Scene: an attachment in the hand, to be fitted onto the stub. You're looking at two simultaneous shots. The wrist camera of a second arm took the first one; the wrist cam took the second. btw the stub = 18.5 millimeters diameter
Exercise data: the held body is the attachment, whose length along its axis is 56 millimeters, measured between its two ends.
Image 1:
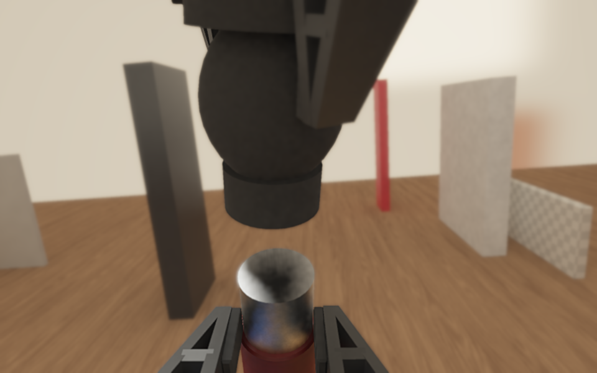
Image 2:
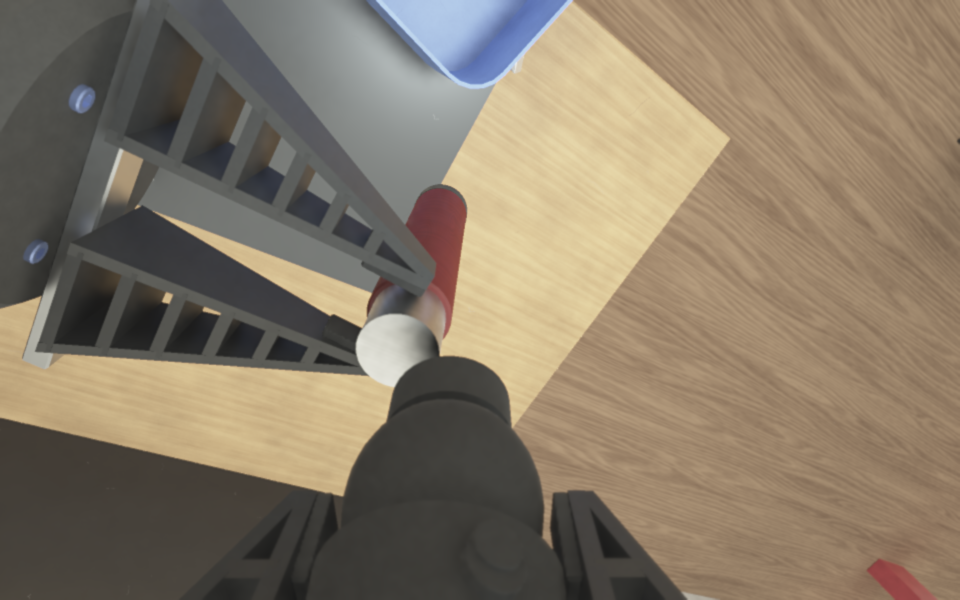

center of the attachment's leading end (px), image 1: (272, 203)
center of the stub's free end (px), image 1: (276, 273)
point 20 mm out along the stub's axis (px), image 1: (273, 203)
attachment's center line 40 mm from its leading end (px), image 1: (273, 36)
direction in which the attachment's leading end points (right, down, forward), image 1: [-0.04, 0.89, 0.46]
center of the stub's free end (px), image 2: (398, 351)
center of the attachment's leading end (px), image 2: (450, 404)
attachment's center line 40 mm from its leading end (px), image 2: (439, 579)
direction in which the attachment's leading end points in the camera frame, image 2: [-0.01, -0.46, 0.89]
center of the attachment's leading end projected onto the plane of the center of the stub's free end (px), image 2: (453, 375)
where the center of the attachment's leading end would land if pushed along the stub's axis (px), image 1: (274, 237)
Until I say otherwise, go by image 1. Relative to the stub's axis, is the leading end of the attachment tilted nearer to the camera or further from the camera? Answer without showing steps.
nearer
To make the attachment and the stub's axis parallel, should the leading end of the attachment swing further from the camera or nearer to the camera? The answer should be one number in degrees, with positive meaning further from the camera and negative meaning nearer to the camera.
3
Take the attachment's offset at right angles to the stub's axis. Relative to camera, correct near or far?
Near
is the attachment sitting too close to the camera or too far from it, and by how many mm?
too far from the camera, 13.6 mm
